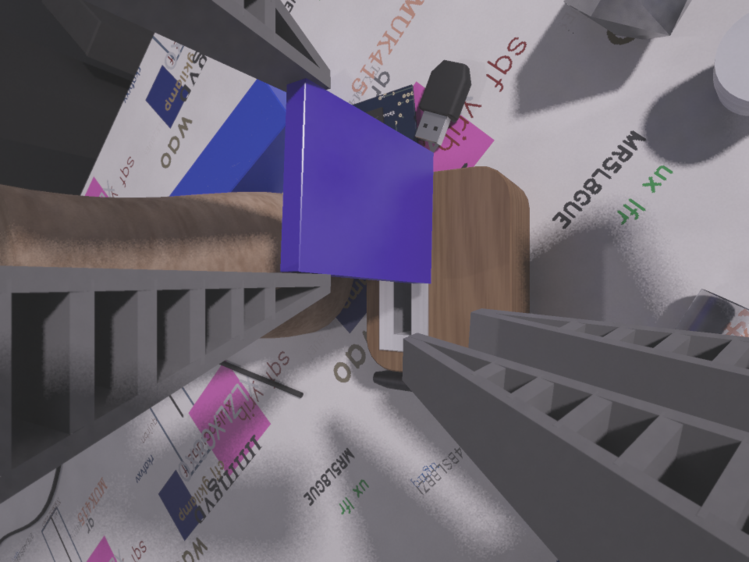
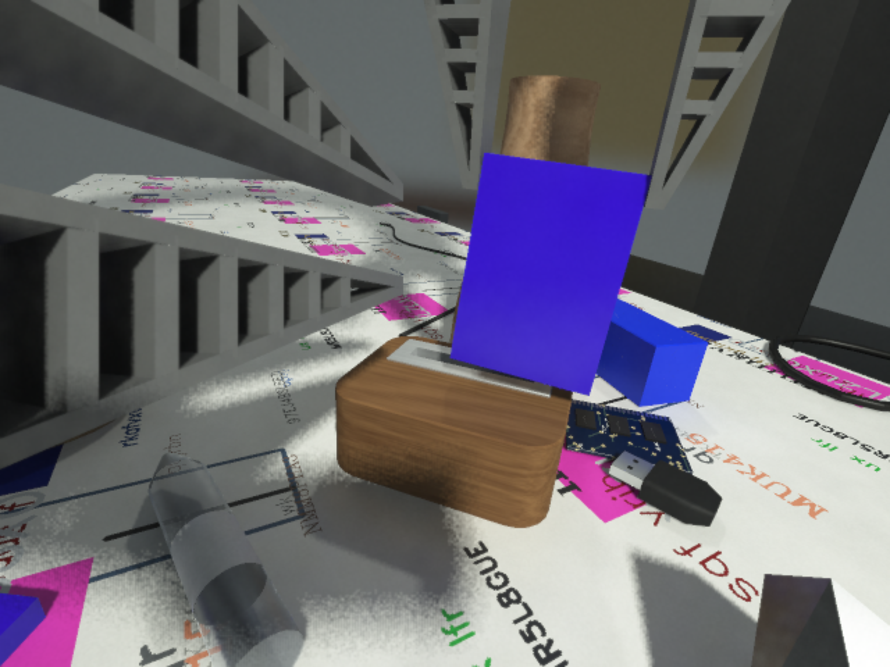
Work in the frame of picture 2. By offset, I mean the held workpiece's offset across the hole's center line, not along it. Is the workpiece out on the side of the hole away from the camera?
No

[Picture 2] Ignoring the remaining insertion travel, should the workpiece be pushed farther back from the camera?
Yes.

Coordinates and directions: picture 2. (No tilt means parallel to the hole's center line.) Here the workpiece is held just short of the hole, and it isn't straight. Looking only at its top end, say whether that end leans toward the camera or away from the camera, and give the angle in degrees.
Away from the camera, 4°

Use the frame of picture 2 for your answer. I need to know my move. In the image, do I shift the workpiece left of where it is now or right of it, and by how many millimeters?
Left of it, 17.0 mm

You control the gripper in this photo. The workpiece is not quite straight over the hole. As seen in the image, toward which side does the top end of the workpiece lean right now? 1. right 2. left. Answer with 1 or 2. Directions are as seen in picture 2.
1

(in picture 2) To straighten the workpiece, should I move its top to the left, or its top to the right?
Top to the left
